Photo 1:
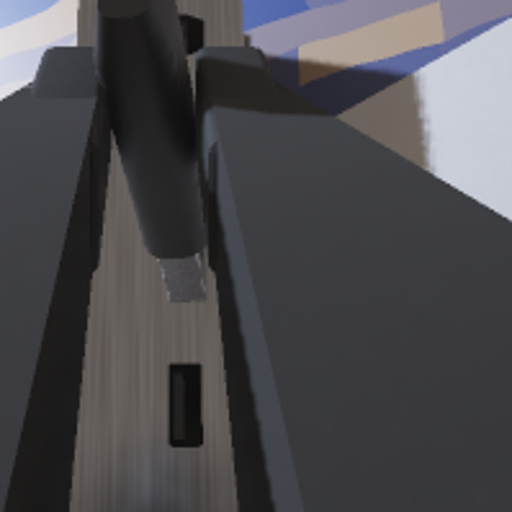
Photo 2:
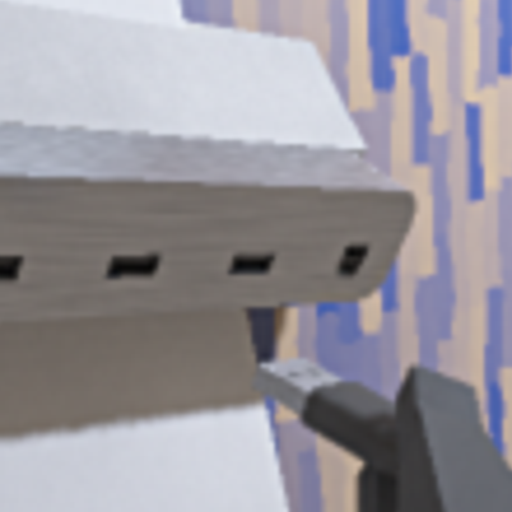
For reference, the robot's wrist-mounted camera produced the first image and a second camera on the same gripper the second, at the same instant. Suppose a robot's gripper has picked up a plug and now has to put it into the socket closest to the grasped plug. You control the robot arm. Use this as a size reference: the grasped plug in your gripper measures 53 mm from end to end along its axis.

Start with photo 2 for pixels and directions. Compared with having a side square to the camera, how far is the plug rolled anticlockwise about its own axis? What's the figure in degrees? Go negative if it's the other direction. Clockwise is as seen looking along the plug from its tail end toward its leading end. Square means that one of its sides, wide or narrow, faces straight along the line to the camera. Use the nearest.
24

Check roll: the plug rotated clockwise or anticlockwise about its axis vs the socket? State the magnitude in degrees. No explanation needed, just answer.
0°

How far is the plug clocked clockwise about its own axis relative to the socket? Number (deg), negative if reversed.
0

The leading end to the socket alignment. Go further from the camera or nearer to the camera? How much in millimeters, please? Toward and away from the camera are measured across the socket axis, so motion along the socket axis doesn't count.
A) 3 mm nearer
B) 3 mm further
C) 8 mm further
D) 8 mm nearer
A

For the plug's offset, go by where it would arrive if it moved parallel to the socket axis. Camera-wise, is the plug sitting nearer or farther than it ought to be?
farther

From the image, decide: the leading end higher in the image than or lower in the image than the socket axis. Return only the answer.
higher

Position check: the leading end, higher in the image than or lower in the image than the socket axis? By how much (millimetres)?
higher, 2 mm
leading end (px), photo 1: (187, 258)
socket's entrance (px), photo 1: (185, 404)
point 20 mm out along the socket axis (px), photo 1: (188, 343)
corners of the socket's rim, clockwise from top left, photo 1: (168, 363), (201, 363), (203, 446), (168, 446)
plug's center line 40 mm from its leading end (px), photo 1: (142, 58)
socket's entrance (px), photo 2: (133, 266)
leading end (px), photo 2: (276, 371)
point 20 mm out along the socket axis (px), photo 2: (201, 322)
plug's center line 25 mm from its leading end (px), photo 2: (387, 436)
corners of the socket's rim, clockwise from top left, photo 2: (112, 255), (162, 254), (154, 277), (104, 278)
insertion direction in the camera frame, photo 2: [-0.63, -0.59, 0.50]
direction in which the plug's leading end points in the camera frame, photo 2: [-0.70, -0.48, 0.53]
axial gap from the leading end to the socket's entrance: 37 mm
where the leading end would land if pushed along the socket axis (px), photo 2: (147, 264)
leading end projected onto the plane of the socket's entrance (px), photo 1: (183, 381)
